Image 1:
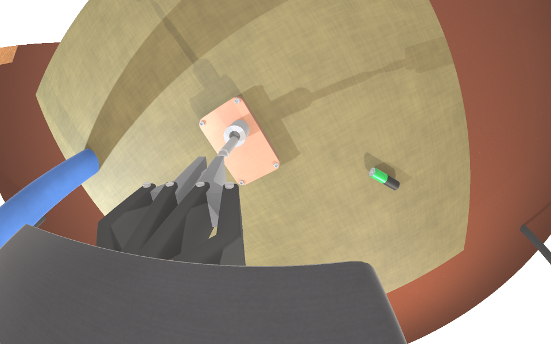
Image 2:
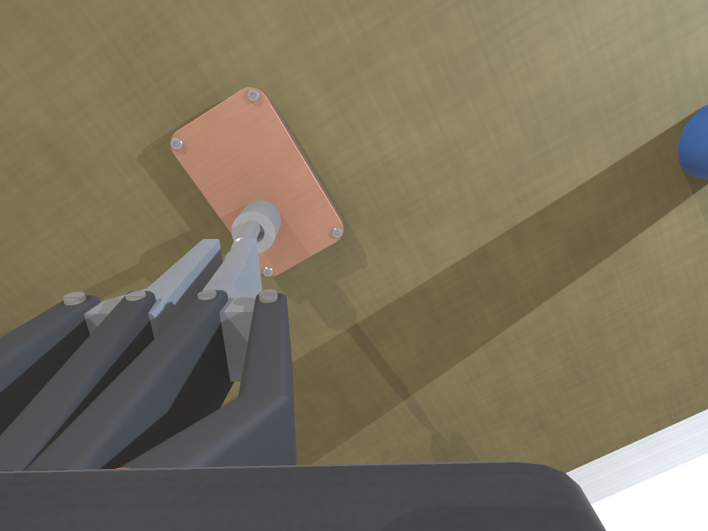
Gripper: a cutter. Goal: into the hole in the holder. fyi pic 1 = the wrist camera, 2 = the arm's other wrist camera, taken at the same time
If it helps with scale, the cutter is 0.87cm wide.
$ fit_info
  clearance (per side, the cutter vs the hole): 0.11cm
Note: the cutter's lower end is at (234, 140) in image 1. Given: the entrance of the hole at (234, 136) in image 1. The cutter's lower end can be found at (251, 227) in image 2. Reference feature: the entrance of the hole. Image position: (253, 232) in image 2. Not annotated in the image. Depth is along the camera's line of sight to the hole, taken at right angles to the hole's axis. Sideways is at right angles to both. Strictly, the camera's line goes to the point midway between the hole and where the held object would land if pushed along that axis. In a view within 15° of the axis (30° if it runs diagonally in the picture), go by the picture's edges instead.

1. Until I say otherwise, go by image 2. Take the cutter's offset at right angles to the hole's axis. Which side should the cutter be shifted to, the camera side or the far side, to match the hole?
The far side, 2.7 mm.

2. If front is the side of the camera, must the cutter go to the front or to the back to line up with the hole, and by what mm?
To the back, 2.7 mm.

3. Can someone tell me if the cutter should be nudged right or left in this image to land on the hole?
It should be nudged right.

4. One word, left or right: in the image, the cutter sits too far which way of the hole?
left

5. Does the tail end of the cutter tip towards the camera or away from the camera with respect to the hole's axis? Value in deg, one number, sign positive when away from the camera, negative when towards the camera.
-3

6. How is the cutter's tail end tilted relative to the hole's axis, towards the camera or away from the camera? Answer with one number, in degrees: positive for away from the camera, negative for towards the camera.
-3

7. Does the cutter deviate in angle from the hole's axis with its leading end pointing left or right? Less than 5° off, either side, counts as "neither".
neither
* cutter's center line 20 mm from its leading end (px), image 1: (228, 147)
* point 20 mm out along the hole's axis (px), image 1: (230, 142)
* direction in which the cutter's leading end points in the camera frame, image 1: [0.08, -0.46, 0.89]
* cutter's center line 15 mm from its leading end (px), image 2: (248, 235)
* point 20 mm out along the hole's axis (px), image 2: (246, 244)
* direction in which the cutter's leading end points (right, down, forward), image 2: [-0.13, -0.34, 0.93]
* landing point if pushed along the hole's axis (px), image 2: (252, 226)
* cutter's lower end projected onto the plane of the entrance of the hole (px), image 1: (234, 139)
